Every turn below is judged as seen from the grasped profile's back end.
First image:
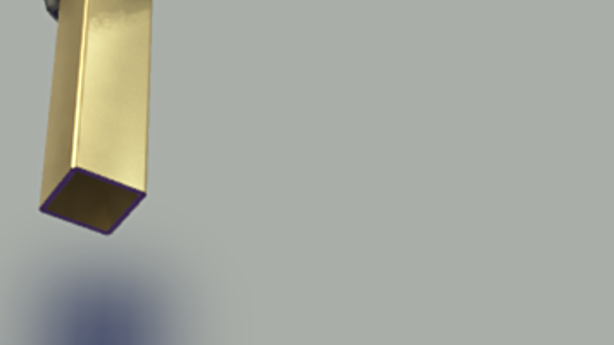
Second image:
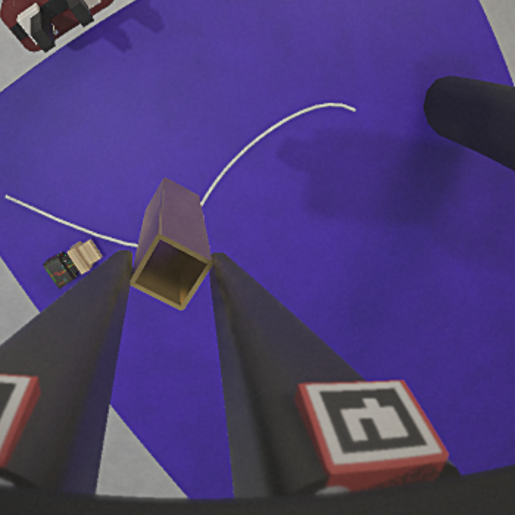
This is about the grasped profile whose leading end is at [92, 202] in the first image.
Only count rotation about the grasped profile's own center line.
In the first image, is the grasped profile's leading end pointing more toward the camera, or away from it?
toward
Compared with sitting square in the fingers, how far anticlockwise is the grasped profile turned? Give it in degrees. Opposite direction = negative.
-28
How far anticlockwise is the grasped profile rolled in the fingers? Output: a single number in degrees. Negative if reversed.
-28
